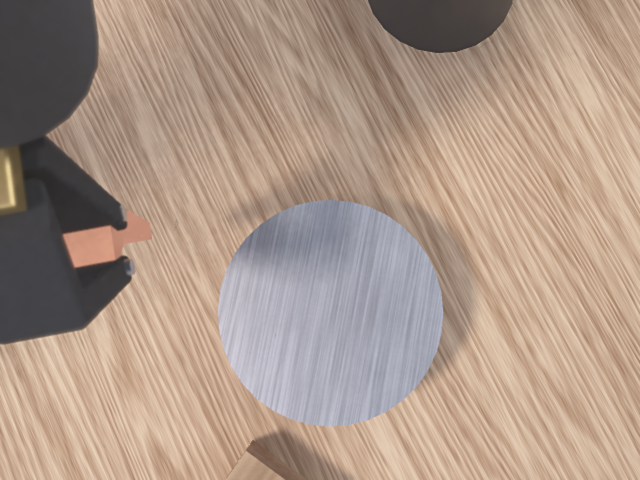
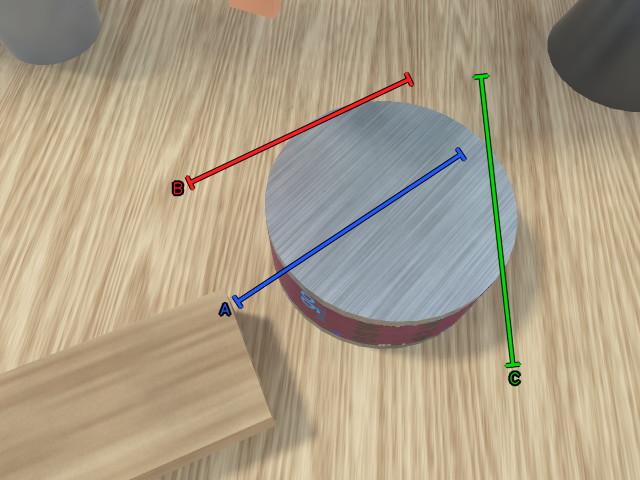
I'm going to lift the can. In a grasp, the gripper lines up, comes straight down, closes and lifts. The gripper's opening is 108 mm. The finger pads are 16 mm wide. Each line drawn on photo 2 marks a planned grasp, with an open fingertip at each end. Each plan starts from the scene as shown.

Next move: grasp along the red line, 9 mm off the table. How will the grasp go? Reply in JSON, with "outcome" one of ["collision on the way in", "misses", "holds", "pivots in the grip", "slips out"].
{"outcome": "misses"}

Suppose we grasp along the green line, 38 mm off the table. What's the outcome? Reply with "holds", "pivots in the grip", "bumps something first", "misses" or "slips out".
misses

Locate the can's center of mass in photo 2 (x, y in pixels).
(384, 223)
